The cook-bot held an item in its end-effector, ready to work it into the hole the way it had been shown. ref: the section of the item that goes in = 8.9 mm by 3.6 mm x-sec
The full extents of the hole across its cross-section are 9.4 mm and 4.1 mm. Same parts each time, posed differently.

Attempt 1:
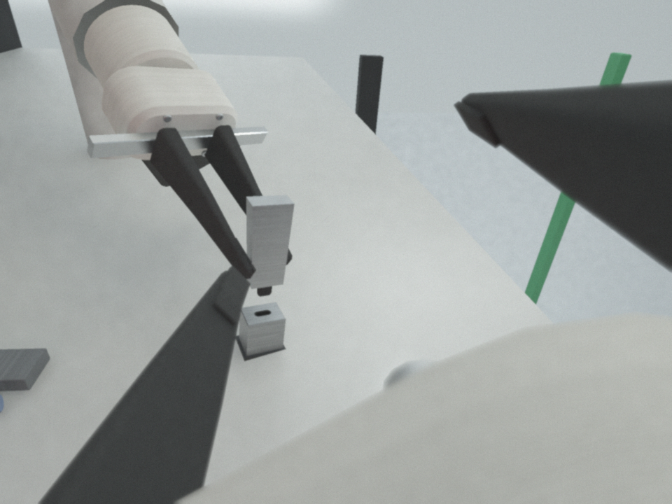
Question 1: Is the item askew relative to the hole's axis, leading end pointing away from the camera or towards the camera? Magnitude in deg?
0°
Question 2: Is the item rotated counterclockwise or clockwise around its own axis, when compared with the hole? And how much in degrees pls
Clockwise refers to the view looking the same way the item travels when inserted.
0°
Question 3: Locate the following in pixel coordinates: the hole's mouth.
(262, 313)
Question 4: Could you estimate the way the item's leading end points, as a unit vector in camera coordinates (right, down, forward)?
[-0.14, 0.87, 0.48]
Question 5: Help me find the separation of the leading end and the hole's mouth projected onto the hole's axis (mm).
13.8

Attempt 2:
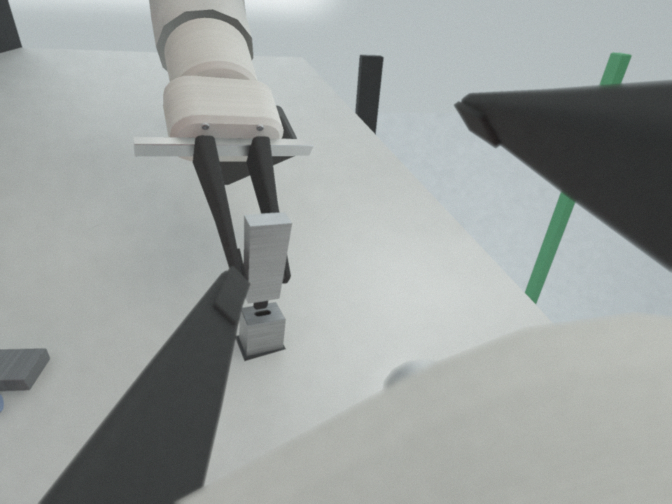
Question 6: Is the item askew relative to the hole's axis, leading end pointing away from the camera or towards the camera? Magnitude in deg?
3° away
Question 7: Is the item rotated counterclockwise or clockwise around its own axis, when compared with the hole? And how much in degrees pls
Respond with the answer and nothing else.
0°
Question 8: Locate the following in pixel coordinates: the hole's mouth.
(262, 313)
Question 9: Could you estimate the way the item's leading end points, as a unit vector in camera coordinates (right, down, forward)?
[-0.16, 0.83, 0.53]
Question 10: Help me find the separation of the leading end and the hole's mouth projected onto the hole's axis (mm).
5.4

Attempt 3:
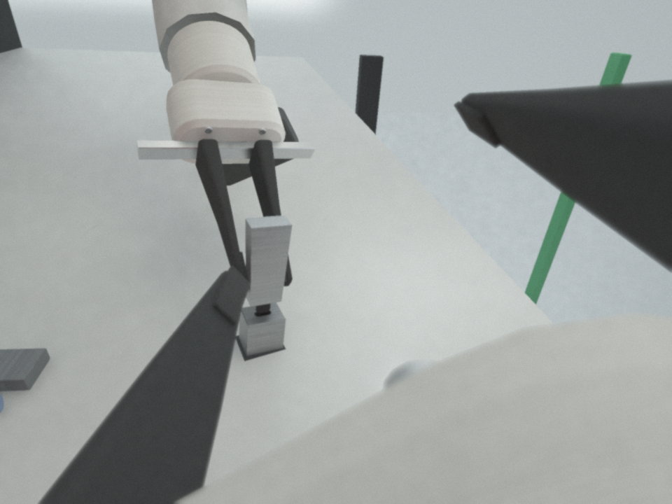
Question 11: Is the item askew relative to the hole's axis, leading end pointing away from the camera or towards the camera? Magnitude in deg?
0°
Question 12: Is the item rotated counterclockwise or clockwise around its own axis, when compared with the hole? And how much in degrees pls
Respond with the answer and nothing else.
0°
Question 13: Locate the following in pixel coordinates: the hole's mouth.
(262, 313)
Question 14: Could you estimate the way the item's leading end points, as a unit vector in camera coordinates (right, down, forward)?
[-0.14, 0.87, 0.48]
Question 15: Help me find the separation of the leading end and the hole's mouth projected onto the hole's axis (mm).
1.5

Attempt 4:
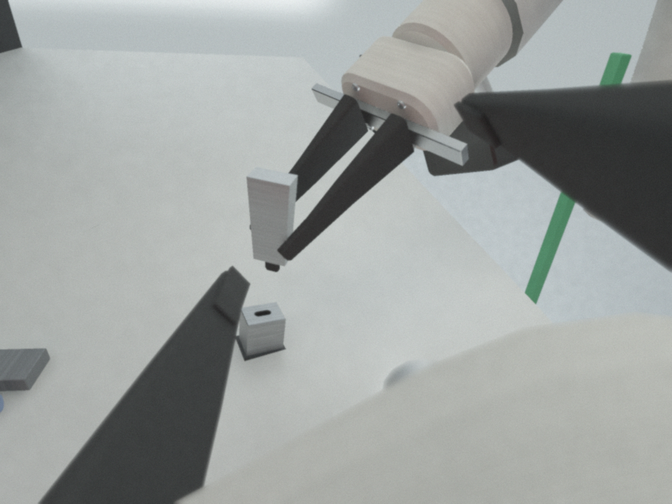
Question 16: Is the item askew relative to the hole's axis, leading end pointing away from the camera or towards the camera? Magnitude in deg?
7° away
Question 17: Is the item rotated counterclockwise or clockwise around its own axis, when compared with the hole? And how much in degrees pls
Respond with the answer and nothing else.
40° clockwise
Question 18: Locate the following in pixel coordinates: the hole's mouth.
(262, 313)
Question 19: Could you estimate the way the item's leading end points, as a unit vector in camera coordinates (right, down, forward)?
[-0.09, 0.80, 0.60]
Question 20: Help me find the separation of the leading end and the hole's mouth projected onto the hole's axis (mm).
29.2

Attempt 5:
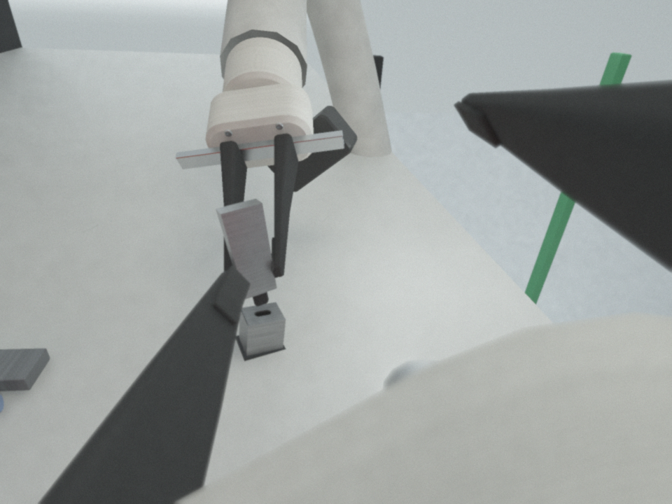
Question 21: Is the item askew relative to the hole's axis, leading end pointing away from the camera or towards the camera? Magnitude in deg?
7° towards
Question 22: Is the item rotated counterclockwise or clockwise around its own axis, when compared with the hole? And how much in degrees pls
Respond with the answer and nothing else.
1° counterclockwise
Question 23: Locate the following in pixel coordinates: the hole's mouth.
(262, 313)
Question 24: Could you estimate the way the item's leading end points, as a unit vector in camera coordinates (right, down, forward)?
[0.13, 0.90, 0.41]
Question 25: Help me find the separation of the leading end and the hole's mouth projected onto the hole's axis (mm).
10.4
